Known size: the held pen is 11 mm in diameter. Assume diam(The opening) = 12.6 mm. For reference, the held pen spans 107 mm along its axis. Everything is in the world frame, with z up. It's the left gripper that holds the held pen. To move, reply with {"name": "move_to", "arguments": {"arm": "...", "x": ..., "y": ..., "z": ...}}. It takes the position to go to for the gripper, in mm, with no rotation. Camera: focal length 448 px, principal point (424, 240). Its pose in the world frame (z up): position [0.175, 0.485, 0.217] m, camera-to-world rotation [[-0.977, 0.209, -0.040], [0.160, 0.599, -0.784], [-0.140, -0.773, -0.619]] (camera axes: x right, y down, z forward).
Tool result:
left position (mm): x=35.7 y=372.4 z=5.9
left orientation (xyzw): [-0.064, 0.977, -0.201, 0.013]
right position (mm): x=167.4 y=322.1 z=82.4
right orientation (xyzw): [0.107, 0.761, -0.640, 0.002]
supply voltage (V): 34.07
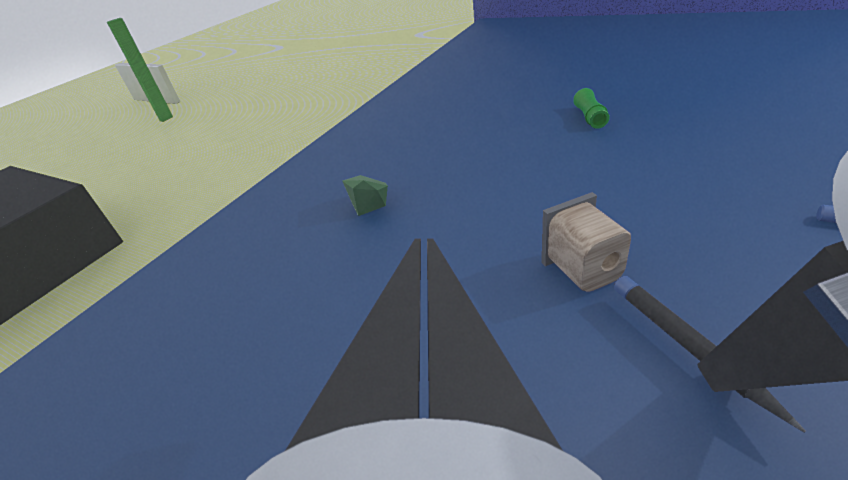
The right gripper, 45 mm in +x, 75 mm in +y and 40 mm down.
{"name": "move_to", "arguments": {"arm": "right", "x": 212.4, "y": 397.1, "z": 42.4}}

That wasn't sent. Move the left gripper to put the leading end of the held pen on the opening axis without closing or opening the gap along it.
{"name": "move_to", "arguments": {"arm": "left", "x": 34.9, "y": 372.2, "z": 14.7}}
